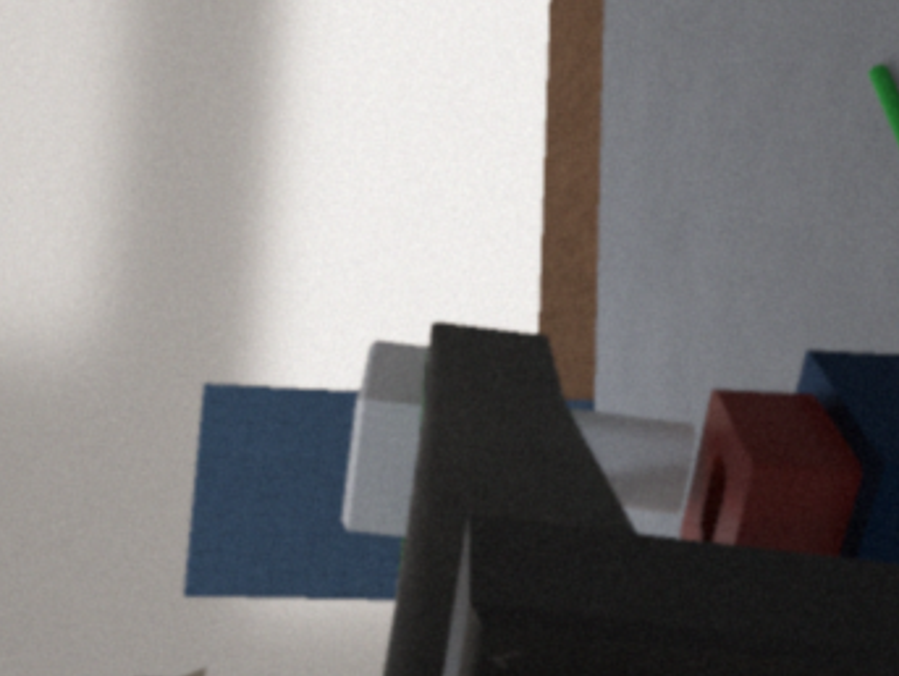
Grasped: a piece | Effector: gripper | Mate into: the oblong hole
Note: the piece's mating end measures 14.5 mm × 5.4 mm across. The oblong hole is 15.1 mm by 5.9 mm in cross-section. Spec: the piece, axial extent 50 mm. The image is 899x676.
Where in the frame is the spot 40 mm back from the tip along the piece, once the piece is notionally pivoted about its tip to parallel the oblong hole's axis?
(419, 459)
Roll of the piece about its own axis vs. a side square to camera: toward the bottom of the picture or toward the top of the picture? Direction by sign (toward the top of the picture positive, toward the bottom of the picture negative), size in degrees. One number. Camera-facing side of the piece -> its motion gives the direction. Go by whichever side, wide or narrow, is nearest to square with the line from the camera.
-29
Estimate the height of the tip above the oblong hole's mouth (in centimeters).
0.2 cm
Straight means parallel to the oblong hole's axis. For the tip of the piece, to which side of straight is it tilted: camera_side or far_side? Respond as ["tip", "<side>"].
["tip", "camera_side"]
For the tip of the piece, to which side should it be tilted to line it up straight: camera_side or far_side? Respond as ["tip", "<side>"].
["tip", "far_side"]
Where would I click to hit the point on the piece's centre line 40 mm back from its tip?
(420, 436)
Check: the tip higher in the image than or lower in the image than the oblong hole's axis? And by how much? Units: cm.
Higher, 0.5 cm
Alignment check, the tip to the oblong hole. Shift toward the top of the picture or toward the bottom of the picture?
Down
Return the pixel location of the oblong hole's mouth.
(713, 503)
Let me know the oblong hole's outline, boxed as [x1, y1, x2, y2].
[700, 455, 726, 550]
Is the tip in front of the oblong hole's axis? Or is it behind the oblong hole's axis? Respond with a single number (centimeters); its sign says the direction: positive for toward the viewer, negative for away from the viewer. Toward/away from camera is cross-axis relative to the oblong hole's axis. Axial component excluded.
-0.6
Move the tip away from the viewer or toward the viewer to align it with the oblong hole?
Toward
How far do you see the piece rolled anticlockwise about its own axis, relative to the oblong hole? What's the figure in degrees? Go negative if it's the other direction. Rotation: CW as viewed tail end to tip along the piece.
8
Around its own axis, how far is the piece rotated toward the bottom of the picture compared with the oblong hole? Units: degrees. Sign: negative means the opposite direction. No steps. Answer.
-8
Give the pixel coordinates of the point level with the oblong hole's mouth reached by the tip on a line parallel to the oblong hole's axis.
(697, 469)
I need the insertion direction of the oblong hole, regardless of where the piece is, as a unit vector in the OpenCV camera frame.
[0.99, 0.07, 0.11]
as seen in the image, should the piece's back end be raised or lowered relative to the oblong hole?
it should be lowered.
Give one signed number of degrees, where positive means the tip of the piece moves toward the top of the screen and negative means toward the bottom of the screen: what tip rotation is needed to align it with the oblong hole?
5
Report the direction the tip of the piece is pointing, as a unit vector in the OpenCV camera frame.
[0.99, 0.13, 0.04]
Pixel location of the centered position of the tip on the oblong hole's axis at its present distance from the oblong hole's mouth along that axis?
(699, 502)
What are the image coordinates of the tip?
(684, 469)
